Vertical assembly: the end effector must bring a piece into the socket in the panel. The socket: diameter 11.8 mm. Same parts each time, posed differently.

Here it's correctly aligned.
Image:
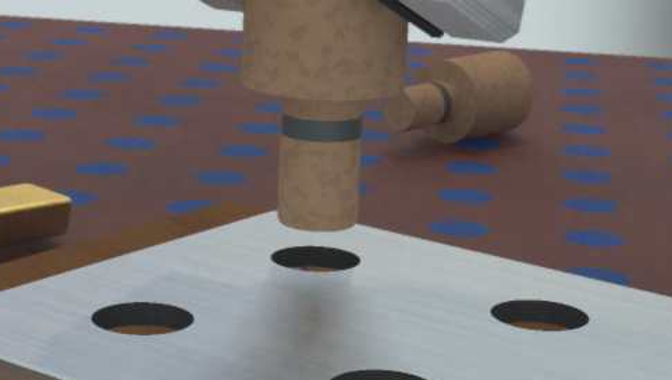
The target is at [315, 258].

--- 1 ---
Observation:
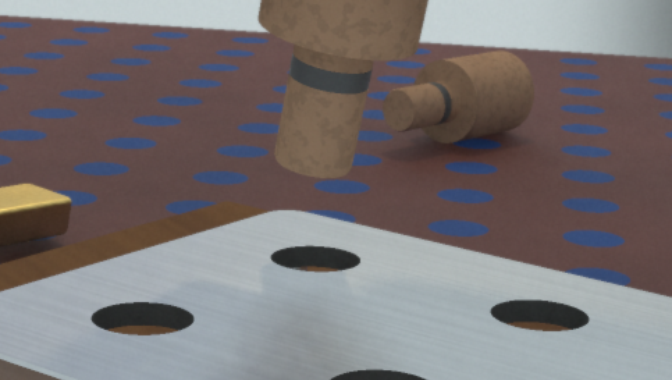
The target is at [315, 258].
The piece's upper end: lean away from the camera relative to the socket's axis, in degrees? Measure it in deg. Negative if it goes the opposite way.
-7
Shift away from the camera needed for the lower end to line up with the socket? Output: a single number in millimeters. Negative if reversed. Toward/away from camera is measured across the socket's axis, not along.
-5.2
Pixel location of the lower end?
[312, 163]

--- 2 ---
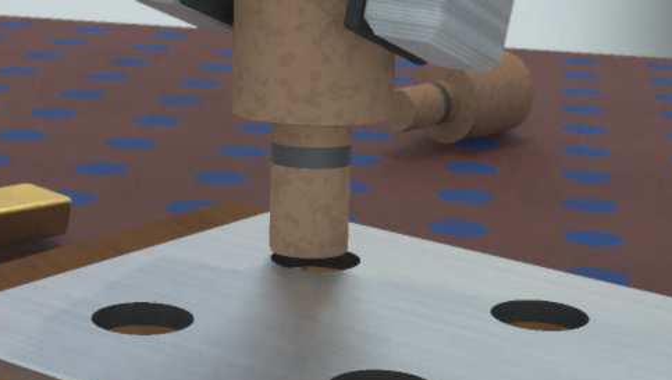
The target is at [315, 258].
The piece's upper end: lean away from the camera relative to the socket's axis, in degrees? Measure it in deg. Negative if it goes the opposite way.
+4
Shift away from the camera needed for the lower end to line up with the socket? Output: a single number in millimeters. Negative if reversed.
-1.1
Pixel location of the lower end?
[308, 250]

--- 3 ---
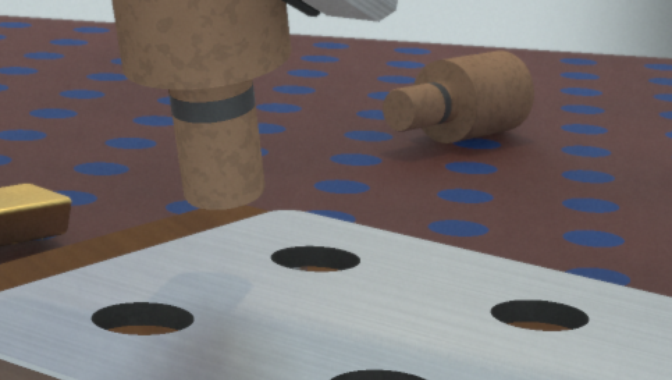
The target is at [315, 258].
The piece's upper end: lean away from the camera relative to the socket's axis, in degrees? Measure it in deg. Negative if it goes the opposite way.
-10
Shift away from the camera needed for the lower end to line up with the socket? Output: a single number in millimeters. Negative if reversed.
+3.4
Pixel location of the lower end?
[224, 193]

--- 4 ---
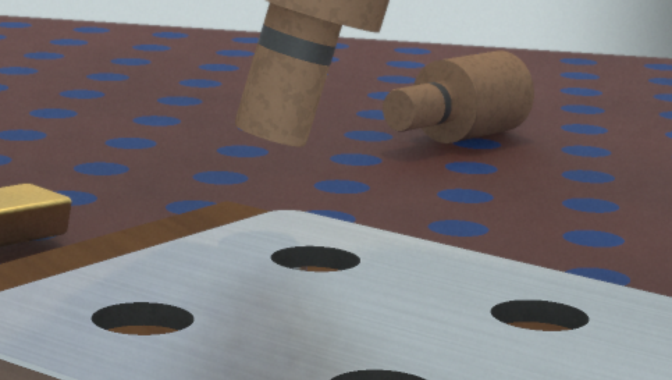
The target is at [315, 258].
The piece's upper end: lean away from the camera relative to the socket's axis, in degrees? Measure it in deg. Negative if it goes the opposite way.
+4
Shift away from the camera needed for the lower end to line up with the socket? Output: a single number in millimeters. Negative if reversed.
-17.6
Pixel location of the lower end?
[269, 135]

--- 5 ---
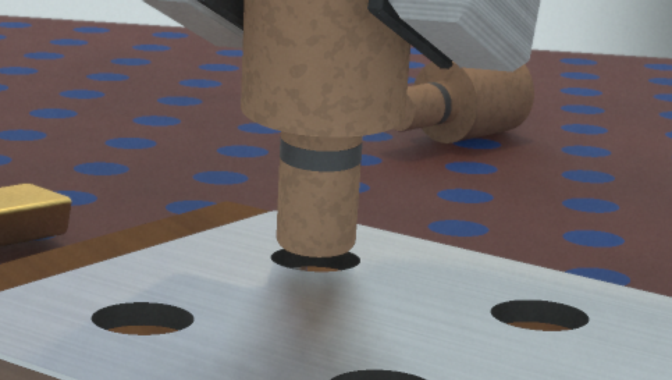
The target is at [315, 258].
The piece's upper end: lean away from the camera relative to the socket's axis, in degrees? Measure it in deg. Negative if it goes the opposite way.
-7
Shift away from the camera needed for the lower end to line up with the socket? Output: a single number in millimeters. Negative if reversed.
+0.6
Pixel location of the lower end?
[315, 242]

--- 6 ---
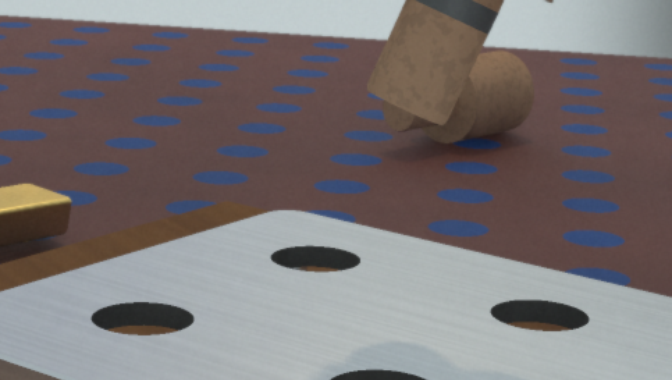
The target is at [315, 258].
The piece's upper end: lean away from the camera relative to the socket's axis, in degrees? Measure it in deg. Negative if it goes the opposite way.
+7
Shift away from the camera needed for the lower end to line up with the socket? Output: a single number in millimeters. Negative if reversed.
+14.8
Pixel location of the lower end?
[405, 107]

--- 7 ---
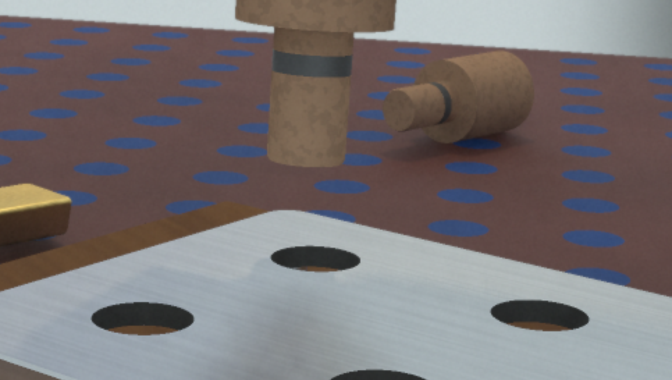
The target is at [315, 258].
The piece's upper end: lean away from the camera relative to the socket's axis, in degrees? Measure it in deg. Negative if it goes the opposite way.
+3
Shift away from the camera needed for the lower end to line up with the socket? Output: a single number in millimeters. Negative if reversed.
-6.3
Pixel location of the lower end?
[305, 160]
